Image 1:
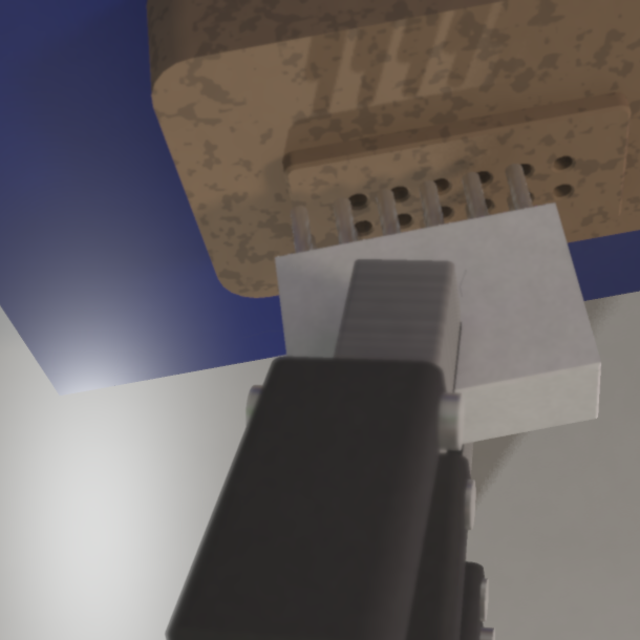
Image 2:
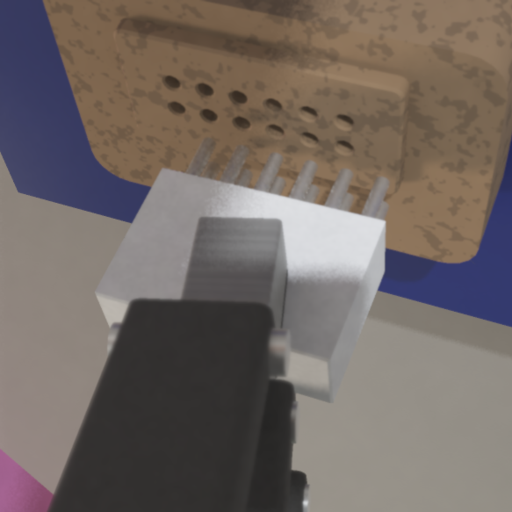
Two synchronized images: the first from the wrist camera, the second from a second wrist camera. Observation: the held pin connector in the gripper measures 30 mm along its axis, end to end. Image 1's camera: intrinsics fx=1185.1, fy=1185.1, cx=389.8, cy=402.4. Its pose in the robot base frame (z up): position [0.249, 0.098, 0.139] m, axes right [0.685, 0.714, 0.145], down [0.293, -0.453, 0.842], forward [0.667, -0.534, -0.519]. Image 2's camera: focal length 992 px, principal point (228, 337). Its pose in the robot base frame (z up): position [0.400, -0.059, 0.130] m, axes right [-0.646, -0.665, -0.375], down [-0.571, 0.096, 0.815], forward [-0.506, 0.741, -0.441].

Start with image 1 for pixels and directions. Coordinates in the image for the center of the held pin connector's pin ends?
(408, 204)
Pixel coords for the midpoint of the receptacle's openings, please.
(461, 197)
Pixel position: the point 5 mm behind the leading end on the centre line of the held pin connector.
(414, 237)
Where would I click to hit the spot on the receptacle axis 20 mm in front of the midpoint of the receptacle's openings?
(492, 328)
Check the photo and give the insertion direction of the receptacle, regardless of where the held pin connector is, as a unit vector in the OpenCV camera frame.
[-0.15, -0.84, 0.52]
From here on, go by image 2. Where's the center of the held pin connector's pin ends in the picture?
(295, 173)
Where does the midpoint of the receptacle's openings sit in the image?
(257, 115)
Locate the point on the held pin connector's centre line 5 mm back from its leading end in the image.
(282, 200)
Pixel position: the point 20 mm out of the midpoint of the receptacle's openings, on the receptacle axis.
(201, 225)
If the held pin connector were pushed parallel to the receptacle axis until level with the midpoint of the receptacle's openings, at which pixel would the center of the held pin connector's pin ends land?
(305, 151)
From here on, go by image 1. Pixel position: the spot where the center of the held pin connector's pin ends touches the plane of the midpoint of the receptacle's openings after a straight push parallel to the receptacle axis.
(402, 178)
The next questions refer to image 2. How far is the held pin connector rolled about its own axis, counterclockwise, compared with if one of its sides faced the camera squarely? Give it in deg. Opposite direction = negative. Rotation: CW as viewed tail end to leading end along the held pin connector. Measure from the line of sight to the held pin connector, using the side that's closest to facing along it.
20
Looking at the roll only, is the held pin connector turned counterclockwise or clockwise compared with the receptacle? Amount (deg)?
1 degree counterclockwise
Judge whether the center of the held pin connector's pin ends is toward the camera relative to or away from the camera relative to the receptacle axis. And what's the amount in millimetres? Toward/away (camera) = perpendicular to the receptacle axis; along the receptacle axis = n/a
2.5 mm away
